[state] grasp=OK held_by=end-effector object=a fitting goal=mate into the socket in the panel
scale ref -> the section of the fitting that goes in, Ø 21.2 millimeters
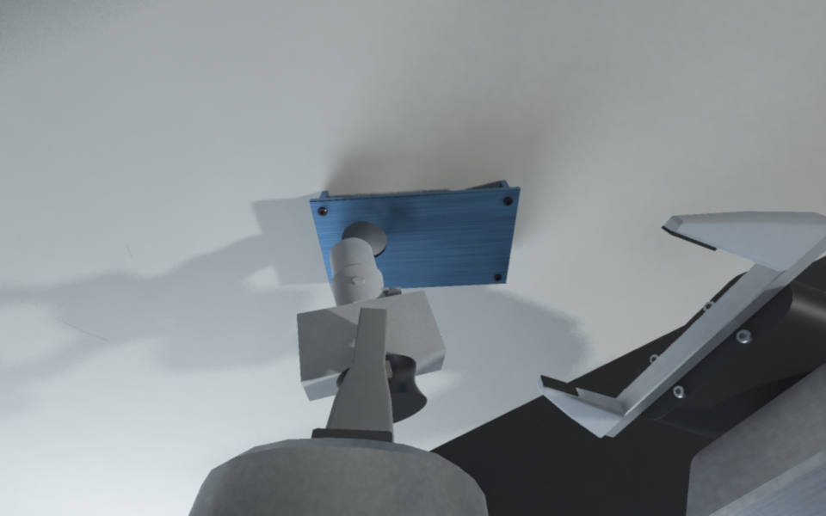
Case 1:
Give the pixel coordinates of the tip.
[350, 252]
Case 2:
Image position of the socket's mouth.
[364, 241]
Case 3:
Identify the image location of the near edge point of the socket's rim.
[368, 221]
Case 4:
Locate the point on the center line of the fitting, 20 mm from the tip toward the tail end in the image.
[357, 282]
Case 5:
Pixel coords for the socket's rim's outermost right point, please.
[386, 245]
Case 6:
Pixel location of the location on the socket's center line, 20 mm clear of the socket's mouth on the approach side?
[360, 264]
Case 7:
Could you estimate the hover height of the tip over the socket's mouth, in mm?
8
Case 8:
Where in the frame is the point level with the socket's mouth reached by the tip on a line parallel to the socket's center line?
[352, 244]
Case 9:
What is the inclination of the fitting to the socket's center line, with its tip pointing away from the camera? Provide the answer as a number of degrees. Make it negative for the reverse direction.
-8
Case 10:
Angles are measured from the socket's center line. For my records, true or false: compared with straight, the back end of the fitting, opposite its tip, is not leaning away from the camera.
False
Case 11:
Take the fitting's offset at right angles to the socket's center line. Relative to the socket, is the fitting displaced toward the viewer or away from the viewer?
Away from the viewer
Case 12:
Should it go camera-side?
Yes.
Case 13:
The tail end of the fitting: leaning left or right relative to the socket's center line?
right
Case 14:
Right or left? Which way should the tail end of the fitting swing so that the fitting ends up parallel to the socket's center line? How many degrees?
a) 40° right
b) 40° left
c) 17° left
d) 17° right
c
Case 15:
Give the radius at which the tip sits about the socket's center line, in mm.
7
